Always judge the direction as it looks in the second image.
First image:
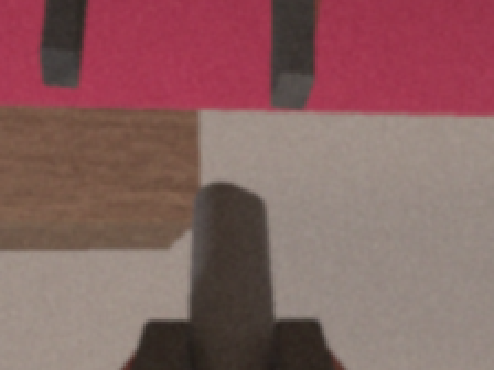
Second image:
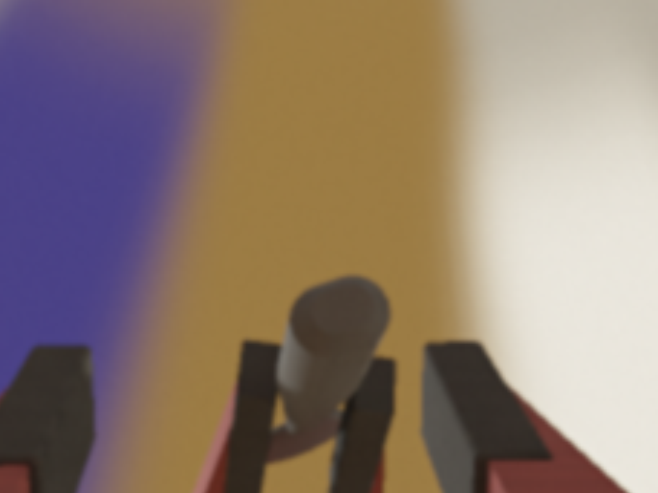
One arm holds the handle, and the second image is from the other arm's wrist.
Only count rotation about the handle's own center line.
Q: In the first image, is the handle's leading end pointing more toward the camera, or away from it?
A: Away
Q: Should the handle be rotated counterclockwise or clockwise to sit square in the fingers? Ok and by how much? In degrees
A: Clockwise, 27°
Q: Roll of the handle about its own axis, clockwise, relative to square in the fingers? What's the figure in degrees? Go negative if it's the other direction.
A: -27
